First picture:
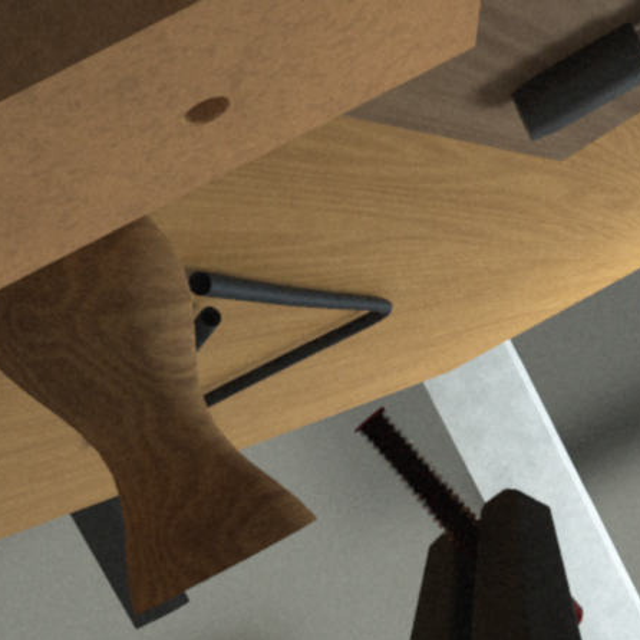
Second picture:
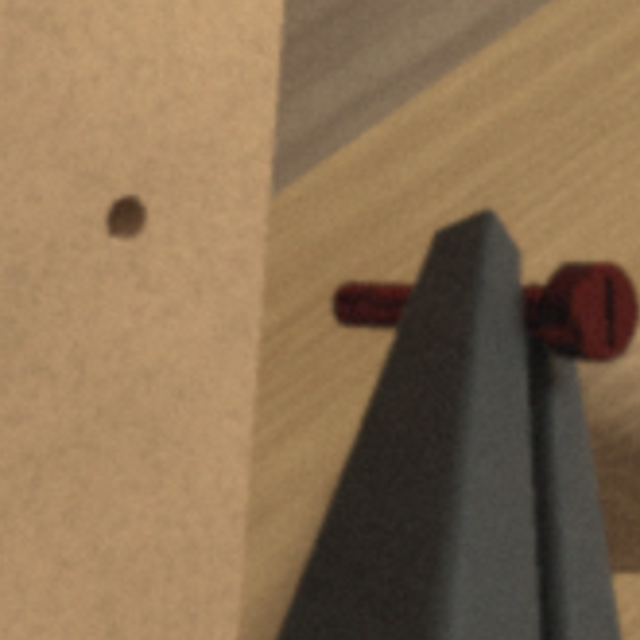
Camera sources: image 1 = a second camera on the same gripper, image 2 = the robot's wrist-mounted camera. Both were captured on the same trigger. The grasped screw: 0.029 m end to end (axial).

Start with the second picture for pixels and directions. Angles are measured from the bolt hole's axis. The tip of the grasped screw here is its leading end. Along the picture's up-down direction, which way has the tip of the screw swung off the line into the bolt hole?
Downward
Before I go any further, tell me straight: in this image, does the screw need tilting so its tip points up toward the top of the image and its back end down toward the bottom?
Yes
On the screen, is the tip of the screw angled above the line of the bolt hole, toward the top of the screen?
No
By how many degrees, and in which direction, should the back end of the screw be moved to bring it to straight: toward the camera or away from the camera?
4°, away from the camera
